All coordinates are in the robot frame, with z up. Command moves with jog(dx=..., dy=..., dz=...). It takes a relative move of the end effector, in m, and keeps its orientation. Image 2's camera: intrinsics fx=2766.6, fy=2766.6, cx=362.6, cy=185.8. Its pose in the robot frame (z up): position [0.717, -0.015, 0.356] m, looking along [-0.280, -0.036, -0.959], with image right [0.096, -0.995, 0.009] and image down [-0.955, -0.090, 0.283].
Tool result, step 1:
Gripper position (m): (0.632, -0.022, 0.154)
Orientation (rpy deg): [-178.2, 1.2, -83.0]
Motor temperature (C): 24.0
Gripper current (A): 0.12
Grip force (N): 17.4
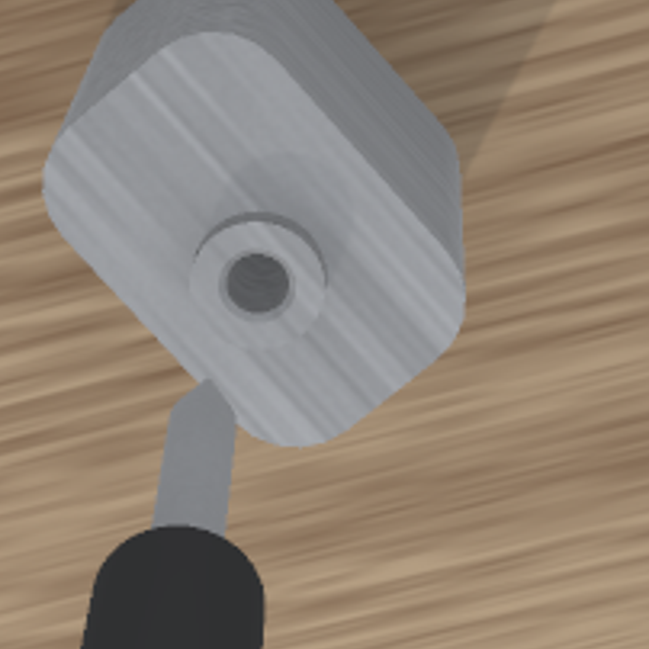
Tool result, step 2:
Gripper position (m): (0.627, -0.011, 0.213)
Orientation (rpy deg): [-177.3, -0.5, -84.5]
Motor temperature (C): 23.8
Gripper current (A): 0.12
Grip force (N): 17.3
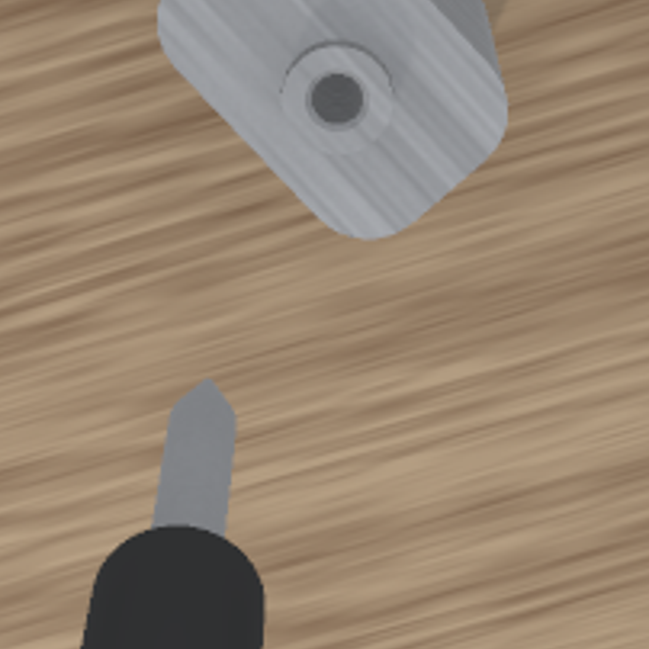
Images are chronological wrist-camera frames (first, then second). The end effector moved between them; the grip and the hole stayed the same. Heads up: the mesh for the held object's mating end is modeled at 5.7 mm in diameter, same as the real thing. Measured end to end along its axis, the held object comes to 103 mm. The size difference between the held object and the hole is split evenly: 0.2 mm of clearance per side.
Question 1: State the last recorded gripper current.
0.12 A
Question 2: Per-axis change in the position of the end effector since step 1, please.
(-0.005, 0.011, 0.059)
